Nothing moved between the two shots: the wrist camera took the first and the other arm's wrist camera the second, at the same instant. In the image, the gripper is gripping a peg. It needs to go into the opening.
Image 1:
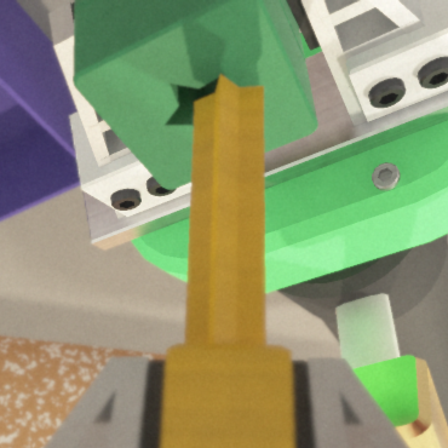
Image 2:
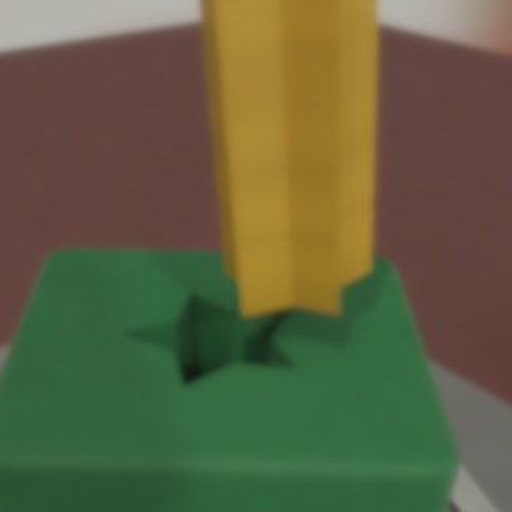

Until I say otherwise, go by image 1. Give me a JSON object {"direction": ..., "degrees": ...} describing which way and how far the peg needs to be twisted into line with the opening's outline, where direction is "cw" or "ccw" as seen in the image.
{"direction": "ccw", "degrees": 26}

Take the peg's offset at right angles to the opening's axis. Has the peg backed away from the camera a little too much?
No

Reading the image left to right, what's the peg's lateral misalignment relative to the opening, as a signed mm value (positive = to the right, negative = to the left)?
+3.7 mm

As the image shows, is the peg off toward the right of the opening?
Yes

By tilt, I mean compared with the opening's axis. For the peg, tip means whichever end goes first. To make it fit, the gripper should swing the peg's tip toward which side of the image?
Left

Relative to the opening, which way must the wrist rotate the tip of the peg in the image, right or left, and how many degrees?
Left, 6 degrees

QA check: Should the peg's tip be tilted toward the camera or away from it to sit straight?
The tip should be tilted 3° away from the camera.

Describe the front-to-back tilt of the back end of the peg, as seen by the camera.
Leaning away from the camera
